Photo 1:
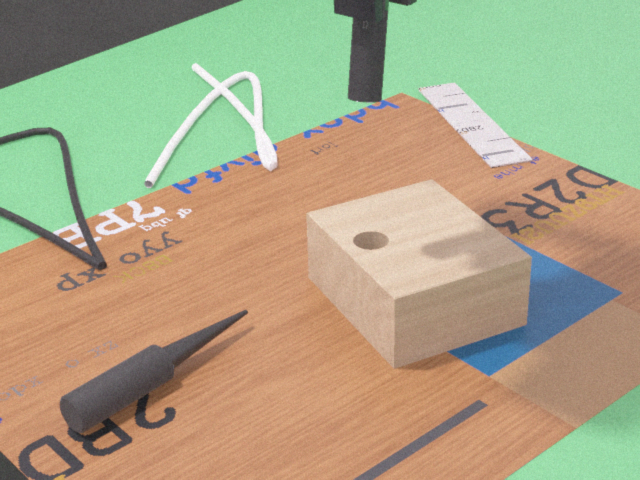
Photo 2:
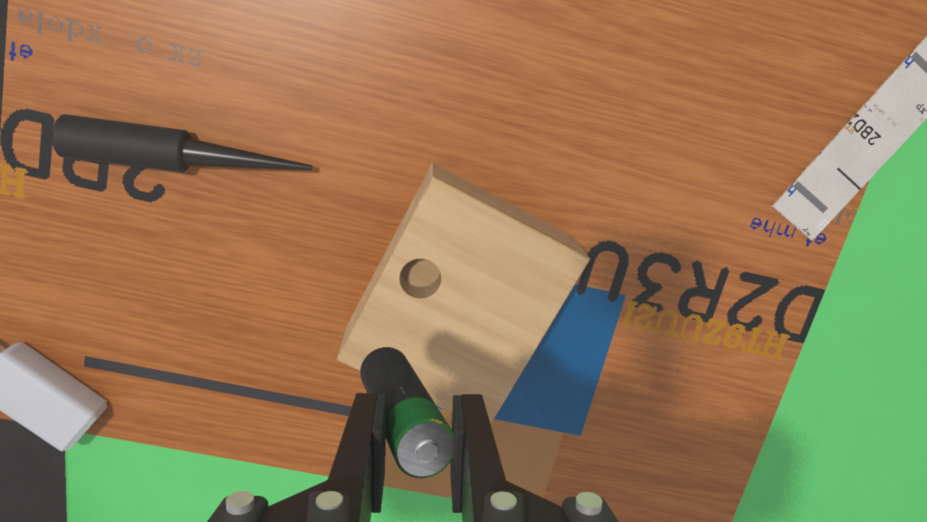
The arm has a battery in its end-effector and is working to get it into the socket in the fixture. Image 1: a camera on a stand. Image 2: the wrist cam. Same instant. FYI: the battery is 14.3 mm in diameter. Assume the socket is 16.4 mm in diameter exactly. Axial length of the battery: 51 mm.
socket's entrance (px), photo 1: (370, 240)
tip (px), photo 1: (364, 99)
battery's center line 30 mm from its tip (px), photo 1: (369, 27)
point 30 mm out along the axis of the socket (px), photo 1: (370, 182)
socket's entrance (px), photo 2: (420, 278)
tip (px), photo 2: (384, 370)
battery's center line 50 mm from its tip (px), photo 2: (425, 449)
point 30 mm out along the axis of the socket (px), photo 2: (419, 305)
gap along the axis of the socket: 73.9 mm
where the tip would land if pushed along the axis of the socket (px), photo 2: (395, 287)
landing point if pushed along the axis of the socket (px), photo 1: (365, 252)
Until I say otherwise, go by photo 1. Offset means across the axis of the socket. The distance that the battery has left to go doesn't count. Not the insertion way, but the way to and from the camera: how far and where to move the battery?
10.1 mm farther from the camera
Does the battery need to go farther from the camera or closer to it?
Farther from the camera, by 10.1 mm.
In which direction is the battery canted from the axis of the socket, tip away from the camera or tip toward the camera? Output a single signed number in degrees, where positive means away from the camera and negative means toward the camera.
-13.9
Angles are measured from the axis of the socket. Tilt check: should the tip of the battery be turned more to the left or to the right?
right
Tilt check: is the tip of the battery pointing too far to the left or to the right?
left
